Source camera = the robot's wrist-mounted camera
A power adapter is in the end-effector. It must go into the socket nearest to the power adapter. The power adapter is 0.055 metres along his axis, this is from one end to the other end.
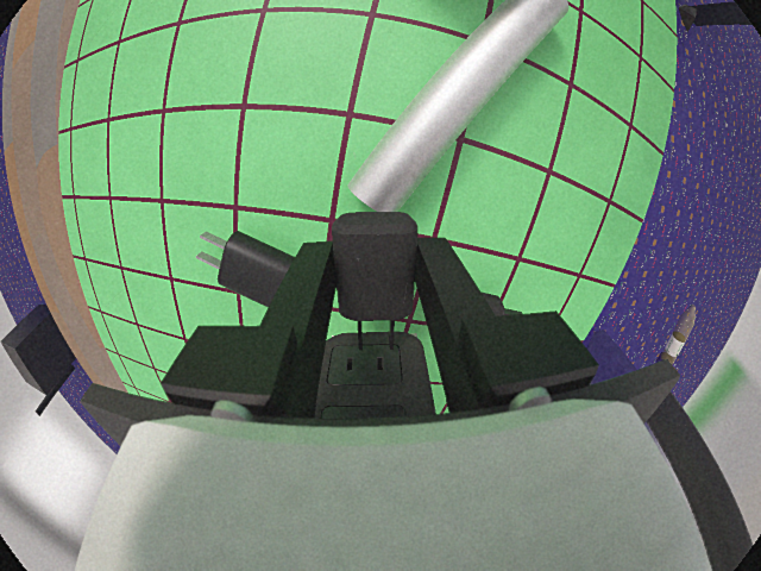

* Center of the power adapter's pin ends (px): (376, 345)
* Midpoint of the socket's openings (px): (364, 363)
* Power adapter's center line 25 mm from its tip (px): (375, 295)
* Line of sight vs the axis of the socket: 44.8°
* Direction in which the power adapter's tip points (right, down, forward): [0.00, 0.85, 0.52]
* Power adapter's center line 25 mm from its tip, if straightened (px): (373, 294)
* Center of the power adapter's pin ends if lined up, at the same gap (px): (363, 353)
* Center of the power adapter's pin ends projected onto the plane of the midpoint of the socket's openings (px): (376, 355)

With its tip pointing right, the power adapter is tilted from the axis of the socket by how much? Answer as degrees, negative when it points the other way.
-1.4

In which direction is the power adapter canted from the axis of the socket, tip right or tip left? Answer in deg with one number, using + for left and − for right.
1.4

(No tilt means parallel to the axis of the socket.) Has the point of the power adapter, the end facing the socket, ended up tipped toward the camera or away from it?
Away from it

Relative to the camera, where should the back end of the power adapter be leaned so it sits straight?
Away from the camera

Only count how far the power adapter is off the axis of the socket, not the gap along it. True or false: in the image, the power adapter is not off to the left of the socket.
True

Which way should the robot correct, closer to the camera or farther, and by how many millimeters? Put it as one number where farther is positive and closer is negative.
-4.4 mm
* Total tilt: 2.4°
